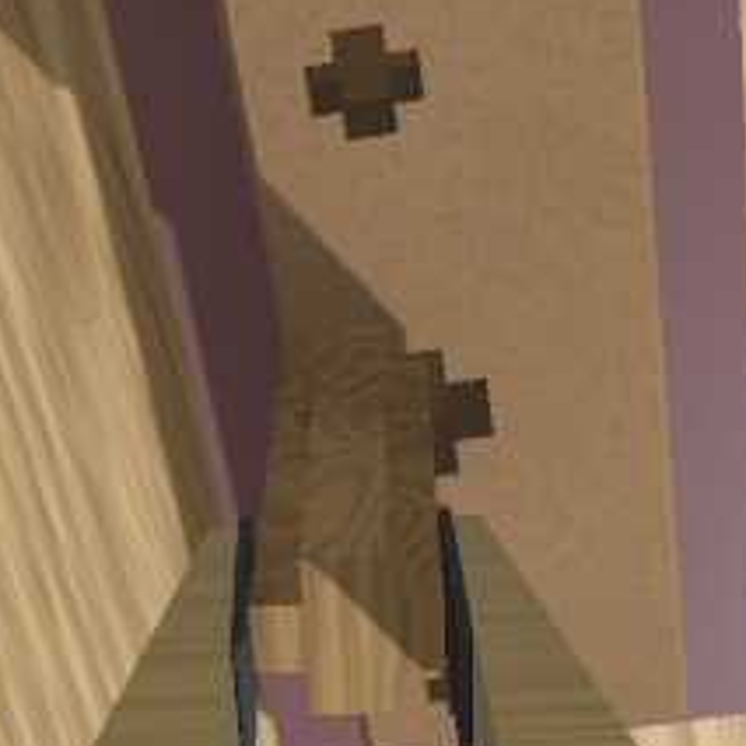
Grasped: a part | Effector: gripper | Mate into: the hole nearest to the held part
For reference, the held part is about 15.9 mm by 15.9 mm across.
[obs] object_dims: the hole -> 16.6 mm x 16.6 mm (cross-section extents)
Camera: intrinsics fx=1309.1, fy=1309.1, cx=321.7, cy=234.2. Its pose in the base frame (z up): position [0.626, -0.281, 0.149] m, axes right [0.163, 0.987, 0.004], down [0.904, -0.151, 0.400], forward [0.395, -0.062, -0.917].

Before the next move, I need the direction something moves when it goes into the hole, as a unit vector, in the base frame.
[0.00, 0.00, -1.00]
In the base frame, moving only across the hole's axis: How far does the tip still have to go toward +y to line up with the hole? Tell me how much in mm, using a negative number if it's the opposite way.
6
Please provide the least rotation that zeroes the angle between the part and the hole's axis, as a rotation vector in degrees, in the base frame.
[-2, 1, 0]
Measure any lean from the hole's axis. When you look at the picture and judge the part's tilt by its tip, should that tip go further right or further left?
The tip should go further left.
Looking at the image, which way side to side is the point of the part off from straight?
Right
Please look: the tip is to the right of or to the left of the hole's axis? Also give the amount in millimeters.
7 mm left
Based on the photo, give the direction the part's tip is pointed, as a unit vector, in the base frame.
[0.01, 0.04, -1.00]
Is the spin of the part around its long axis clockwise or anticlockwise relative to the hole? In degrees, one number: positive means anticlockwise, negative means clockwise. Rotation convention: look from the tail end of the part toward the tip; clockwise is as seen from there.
-7
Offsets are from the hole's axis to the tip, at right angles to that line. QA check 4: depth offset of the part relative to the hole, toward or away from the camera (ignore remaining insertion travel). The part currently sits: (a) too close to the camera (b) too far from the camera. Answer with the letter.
a
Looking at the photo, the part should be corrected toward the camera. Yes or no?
No
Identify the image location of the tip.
(355, 388)
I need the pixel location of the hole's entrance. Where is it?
(417, 417)
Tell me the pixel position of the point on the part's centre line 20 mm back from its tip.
(352, 493)
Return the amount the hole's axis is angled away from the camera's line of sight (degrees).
32
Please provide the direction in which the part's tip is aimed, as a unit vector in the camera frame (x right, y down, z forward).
[0.04, -0.39, 0.92]
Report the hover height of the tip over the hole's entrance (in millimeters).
2
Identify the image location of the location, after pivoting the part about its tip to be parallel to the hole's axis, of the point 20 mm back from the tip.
(361, 494)
